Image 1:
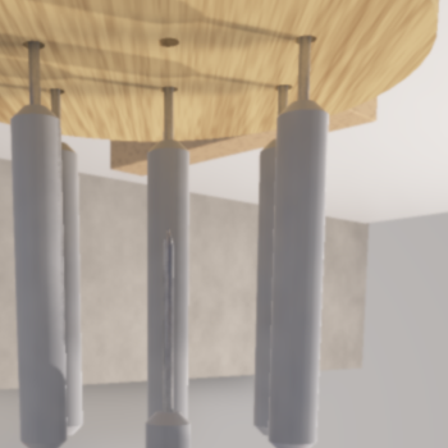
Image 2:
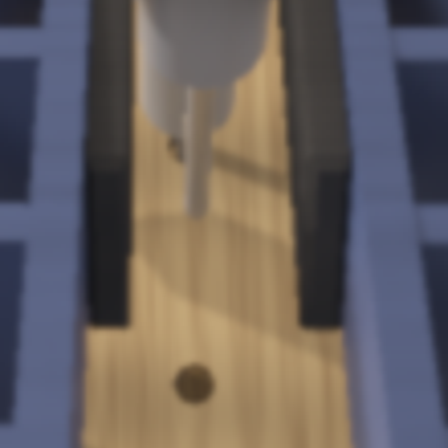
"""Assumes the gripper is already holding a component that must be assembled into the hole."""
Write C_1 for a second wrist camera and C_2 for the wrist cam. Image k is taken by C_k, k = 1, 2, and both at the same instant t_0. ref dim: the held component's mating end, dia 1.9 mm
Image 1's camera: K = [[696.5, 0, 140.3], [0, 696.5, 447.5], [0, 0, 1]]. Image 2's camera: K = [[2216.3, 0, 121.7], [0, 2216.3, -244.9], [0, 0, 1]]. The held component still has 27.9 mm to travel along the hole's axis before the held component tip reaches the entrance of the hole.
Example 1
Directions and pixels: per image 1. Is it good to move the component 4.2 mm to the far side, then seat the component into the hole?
No. That move goes the wrong way. Shift the component 4.2 mm to the near side. Then push it straight in.
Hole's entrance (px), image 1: (168, 42)
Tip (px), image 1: (168, 228)
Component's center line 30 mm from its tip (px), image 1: (167, 403)
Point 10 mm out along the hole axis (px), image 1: (168, 109)
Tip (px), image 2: (196, 219)
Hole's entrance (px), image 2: (194, 384)
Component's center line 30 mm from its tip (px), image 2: (202, 52)
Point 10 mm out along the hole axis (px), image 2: (196, 347)
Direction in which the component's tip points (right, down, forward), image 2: [0.01, 0.53, 0.85]
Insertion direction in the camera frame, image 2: [0.01, 0.53, 0.85]
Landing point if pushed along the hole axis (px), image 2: (191, 335)
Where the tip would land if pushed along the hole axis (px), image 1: (169, 53)
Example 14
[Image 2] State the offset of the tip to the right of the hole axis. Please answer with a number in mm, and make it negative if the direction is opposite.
-0.4
